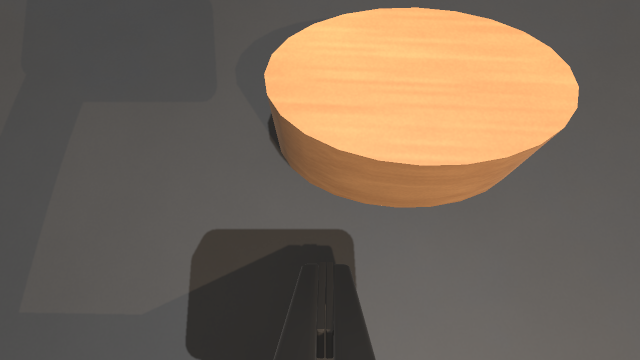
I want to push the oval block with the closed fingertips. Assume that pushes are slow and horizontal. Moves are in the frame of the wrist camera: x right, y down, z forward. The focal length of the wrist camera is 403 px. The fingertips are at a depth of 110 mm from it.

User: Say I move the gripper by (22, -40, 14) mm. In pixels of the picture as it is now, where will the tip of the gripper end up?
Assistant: (398, 134)

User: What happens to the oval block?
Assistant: It slides along with almost no turn.

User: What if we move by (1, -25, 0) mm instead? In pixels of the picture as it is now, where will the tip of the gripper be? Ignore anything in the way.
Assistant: (327, 182)

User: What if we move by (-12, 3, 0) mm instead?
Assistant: (282, 284)

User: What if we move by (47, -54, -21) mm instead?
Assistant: (540, 51)

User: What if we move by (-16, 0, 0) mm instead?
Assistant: (266, 274)
